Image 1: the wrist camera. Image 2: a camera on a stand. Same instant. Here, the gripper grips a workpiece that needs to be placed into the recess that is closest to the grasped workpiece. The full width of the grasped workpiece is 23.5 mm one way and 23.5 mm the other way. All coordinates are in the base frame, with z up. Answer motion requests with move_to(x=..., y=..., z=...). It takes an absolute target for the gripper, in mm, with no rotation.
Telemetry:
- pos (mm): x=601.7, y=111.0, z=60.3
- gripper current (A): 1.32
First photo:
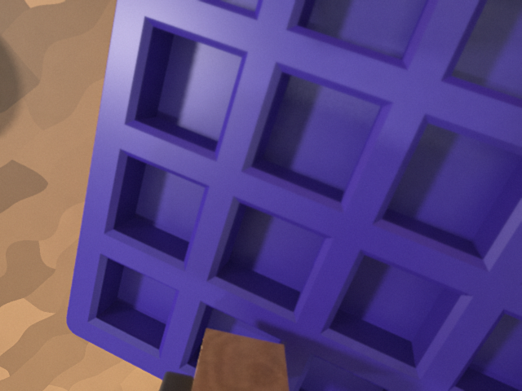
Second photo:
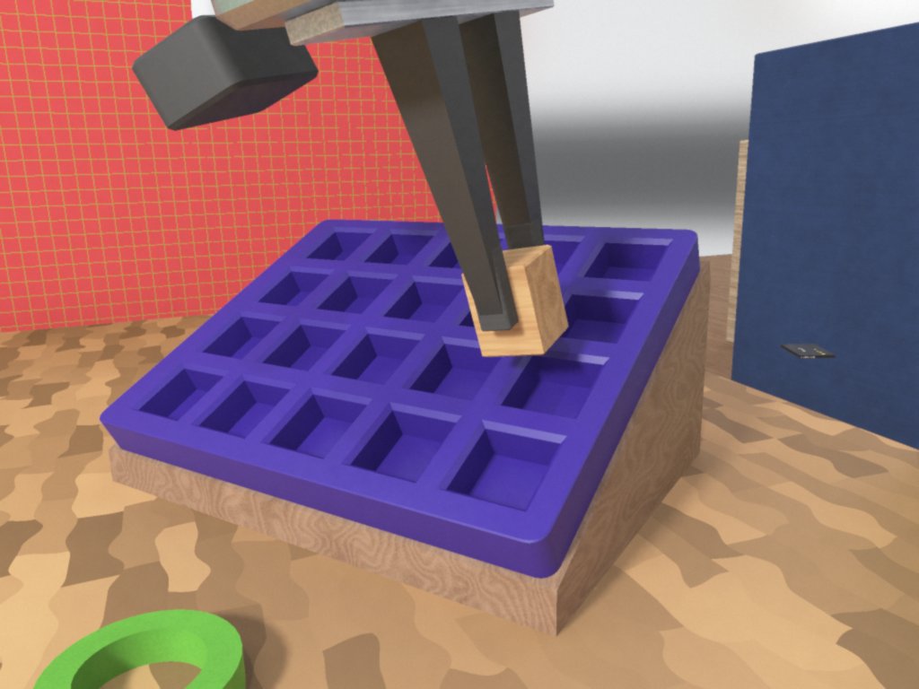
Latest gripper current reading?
1.32 A
